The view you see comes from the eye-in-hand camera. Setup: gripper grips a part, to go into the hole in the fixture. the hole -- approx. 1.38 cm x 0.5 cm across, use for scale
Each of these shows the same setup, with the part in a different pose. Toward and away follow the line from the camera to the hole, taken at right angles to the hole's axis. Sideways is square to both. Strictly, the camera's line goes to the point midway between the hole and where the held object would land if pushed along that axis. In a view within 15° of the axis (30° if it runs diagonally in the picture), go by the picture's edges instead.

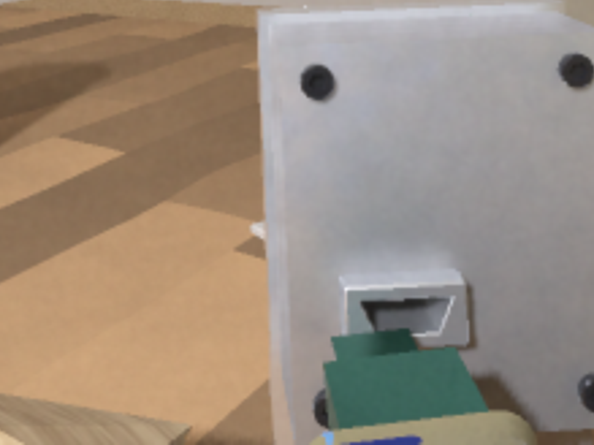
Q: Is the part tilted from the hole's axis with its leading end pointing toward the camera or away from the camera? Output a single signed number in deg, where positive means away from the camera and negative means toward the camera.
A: -1

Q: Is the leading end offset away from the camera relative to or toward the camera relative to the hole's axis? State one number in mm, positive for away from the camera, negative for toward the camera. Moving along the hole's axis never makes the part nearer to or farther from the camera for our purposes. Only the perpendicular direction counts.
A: 1.1

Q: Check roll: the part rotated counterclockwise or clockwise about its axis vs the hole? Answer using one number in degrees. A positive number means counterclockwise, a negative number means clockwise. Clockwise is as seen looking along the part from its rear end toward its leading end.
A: 3

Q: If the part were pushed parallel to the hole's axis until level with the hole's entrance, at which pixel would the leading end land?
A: [370, 343]

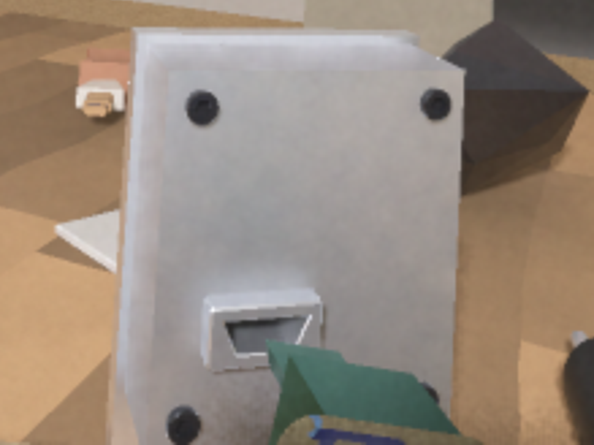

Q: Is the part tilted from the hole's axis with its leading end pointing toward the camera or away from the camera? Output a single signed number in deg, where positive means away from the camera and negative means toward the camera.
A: 3

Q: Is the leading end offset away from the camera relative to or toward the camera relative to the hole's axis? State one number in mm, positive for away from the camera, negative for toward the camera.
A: 0.0

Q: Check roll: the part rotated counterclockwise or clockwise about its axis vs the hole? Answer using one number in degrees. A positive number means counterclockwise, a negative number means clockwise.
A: -12

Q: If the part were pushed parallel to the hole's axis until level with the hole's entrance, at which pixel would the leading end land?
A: [279, 326]

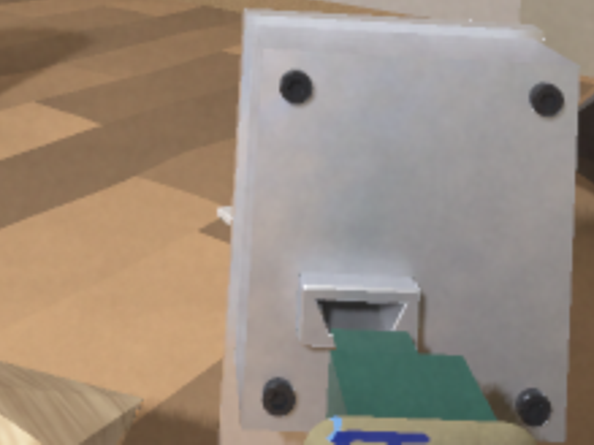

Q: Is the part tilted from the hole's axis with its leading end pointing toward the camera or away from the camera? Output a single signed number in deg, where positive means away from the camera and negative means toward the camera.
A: 0

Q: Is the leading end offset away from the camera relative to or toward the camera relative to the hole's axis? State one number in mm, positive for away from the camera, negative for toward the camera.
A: 0.0

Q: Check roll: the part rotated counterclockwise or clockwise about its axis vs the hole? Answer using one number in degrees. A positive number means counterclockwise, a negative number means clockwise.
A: 0

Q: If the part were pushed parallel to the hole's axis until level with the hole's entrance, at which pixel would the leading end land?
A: [360, 319]

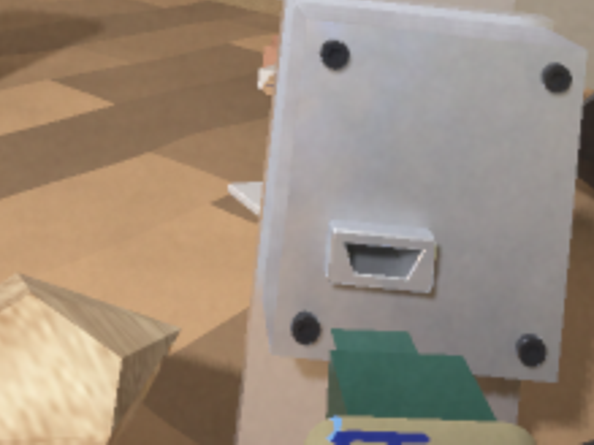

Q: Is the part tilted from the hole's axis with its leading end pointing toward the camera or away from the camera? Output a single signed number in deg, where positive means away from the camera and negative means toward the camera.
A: 0

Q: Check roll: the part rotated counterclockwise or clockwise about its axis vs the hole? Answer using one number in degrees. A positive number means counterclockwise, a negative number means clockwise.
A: 3

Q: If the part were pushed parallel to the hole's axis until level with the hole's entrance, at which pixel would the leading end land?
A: [340, 264]

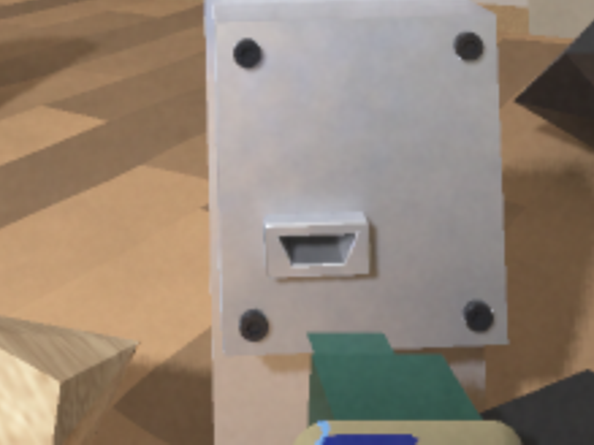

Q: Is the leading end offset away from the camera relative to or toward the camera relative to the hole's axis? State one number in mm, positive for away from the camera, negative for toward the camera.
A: 1.7

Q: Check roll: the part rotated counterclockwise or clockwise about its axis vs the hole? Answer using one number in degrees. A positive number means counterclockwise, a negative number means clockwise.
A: -5

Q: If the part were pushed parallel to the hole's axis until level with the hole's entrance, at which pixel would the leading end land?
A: [318, 260]

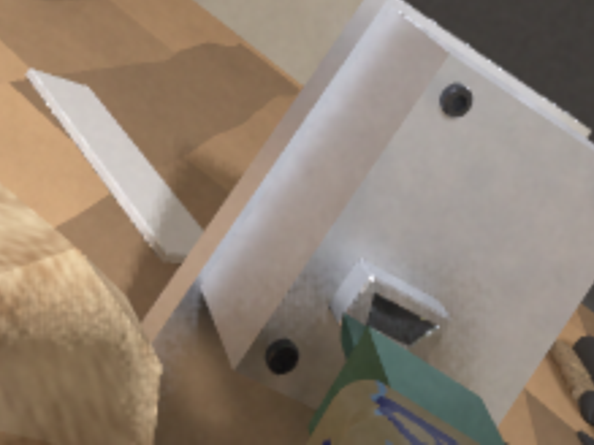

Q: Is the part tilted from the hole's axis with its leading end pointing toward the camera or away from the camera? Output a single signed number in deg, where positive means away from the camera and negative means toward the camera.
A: 18

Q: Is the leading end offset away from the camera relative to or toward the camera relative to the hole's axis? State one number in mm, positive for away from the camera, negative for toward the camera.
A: -7.1

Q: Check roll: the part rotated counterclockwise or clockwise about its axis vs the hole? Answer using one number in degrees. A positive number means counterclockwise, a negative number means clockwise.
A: 2

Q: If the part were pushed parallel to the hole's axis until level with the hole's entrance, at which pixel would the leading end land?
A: [351, 312]

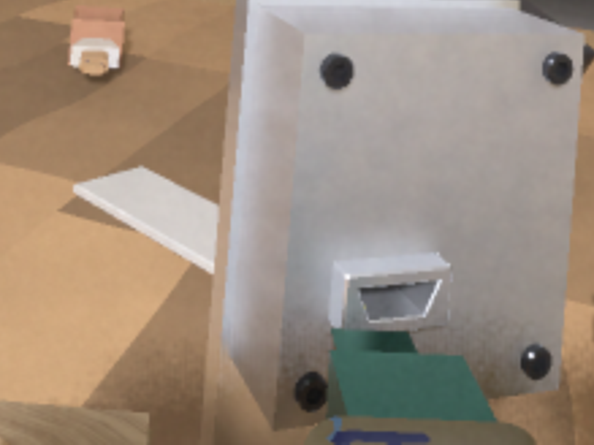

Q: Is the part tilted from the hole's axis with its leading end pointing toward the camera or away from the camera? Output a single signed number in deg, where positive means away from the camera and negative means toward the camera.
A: 13

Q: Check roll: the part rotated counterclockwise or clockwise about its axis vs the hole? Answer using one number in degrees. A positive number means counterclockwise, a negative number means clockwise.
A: 1

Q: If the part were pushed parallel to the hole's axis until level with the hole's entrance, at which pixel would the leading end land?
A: [362, 335]

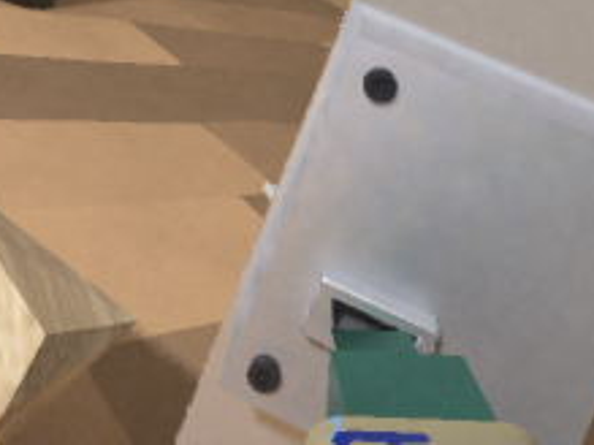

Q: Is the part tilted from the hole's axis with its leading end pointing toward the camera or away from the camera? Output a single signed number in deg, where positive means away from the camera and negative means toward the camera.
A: 0

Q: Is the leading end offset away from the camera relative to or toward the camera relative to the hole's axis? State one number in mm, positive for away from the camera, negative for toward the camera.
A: 0.5

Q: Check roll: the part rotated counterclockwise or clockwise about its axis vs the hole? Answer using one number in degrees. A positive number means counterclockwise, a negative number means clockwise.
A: 18

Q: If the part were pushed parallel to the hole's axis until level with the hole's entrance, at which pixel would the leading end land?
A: [368, 337]
